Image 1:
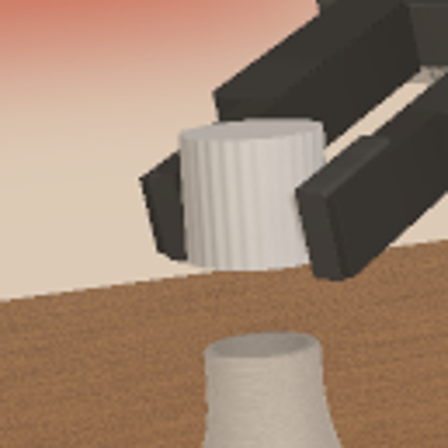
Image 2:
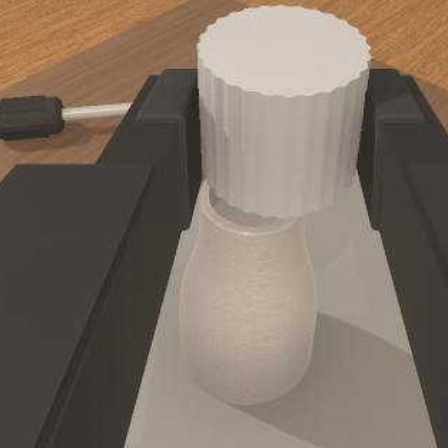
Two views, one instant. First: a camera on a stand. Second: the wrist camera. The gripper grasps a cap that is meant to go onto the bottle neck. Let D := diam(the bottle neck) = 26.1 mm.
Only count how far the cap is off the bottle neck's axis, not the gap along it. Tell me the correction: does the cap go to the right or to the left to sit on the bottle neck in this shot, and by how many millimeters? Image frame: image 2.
To the left, 5 millimeters
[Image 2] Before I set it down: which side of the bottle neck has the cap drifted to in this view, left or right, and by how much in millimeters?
Right, 5 millimeters
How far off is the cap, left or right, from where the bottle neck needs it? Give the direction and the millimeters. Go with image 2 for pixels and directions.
5 mm right
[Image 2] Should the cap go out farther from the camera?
Yes
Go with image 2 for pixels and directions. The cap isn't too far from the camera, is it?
No, it isn't.
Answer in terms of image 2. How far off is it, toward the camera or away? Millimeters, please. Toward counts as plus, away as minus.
+9 mm
